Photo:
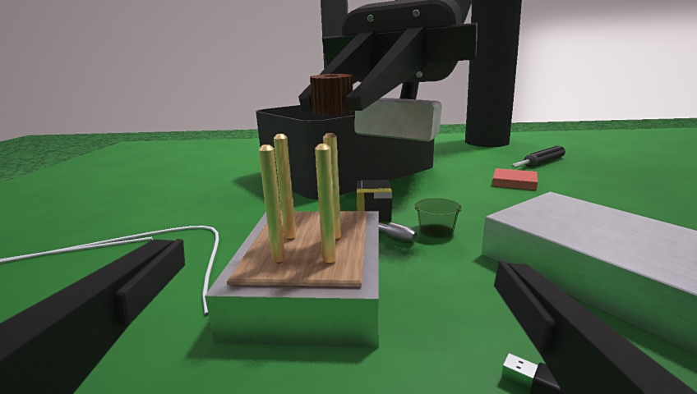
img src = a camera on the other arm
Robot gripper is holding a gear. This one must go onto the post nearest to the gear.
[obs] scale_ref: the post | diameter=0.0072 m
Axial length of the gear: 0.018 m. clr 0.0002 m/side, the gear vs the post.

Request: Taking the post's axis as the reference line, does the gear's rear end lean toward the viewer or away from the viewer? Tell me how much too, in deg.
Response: toward, 3 degrees
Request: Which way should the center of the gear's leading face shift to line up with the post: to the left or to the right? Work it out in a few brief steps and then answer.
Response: Leading end at (332, 111), post at (329, 133)
Gap along the axis ≈ 11.2 mm
Pushed straight on, it lands at (333, 132)
Its miss has a component of 4.3 px to the right
Scale that way ≈ 1.86 px/mm
Offset = 4.3 / 1.86 = 2.3 mm
So: left
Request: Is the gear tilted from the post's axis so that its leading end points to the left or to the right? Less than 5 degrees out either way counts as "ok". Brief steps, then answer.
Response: Leading end at (332, 111)
10 mm back along its center line: (331, 91)
If it were straight, that would be at (331, 91)
The difference has a component of 0.0 px to the left
At about 1.92 px/mm, that's 0.0 / 1.92 = 0.0 mm
Its rear end leans asin(0.0 / 10) = 0° that way
So: ok
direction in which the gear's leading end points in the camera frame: [0.03, 0.91, 0.40]
